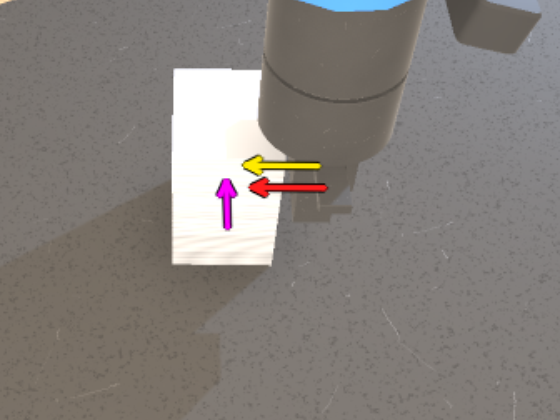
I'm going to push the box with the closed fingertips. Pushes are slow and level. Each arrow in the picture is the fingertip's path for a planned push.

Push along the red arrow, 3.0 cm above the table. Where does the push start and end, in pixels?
From [324, 188] to [252, 187]

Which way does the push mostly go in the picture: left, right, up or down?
left

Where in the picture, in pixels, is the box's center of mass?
[223, 169]

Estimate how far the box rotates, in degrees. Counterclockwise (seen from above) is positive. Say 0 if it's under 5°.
0
